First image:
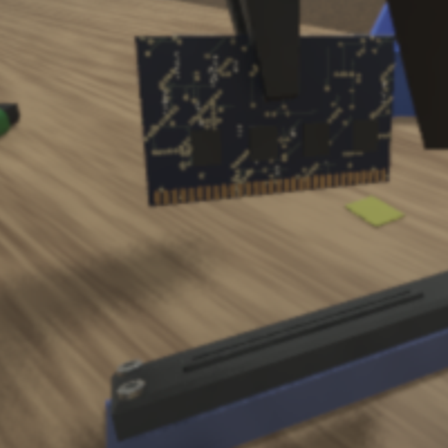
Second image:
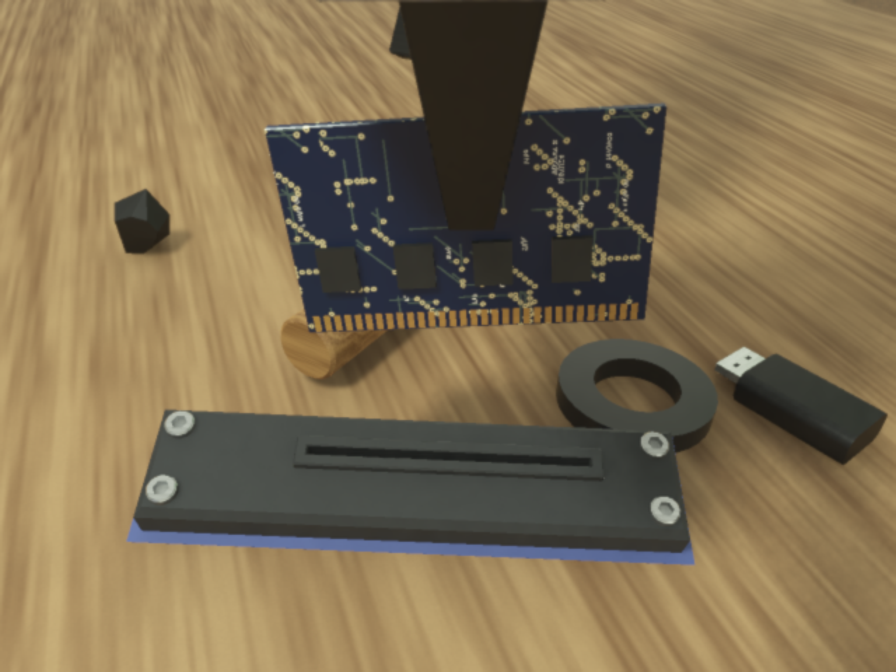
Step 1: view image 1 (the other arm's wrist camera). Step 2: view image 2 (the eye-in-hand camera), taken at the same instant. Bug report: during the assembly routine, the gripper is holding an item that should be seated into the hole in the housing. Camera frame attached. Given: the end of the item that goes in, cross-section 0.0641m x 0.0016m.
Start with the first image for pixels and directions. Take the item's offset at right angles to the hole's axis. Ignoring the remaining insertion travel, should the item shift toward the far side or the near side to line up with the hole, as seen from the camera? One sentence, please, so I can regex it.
It should shift toward the far side.

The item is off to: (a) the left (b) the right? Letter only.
a

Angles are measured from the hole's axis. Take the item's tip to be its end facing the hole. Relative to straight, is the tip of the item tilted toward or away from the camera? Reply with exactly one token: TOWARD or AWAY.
AWAY

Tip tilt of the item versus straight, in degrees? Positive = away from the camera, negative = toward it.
+13°

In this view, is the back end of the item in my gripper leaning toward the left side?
No

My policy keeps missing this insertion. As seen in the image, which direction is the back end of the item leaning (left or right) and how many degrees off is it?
Right, 10 degrees
